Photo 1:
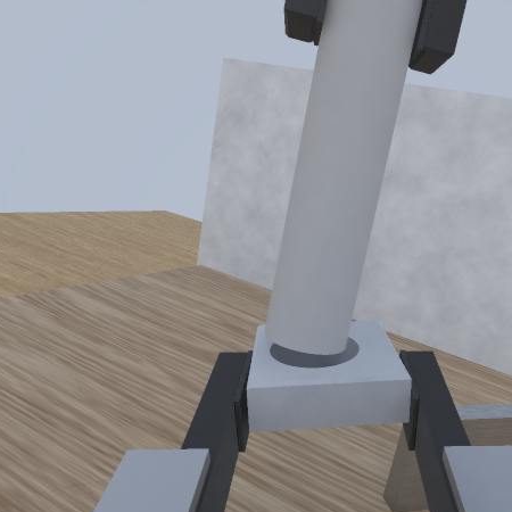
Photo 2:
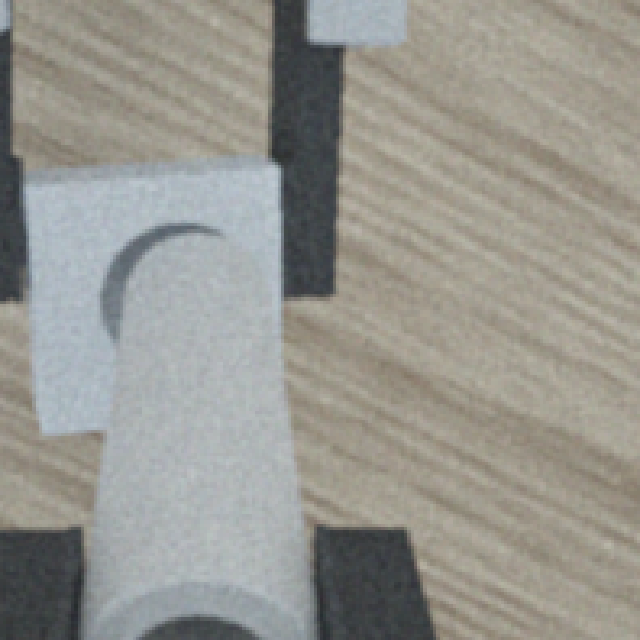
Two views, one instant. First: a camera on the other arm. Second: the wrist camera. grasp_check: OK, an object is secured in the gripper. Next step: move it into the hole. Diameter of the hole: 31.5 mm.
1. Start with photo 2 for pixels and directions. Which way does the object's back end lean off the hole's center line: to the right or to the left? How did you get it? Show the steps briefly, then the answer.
Tip at [198, 302]
50 mm back along its center line: [198, 417]
If it were straight, that would be at [266, 389]
The difference has a component of 66.2 px to the left
At about 6.04 px/mm, that's 66.2 / 6.04 = 11.0 mm
Its back end leans asin(11.0 / 50) = 13° that way, so its tip points to the right
Answer: left

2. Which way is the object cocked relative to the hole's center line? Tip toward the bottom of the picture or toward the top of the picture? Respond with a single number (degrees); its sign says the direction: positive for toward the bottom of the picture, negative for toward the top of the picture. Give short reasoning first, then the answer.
Tip at [198, 302]
50 mm back along its center line: [198, 417]
If it were straight, that would be at [266, 389]
The difference has a component of 25.0 px toward the bottom of the picture
At about 5.79 px/mm, that's 25.0 / 5.79 = 4.3 mm
Its back end leans asin(4.3 / 50) = 5° that way, so its tip points toward the top of the picture
Answer: -5
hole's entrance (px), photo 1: [314, 348]
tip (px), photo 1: [305, 339]
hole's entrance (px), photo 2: [178, 299]
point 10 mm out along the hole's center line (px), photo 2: [188, 313]
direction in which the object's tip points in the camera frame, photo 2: [-0.02, -0.39, 0.92]
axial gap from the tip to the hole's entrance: 3.5 mm
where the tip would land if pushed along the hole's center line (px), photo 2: [194, 297]
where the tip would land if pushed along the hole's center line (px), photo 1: [305, 348]

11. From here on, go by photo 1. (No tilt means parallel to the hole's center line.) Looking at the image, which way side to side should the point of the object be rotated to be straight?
Right

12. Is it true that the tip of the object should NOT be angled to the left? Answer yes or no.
yes

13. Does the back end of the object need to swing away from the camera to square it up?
No

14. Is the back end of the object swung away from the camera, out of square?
Yes
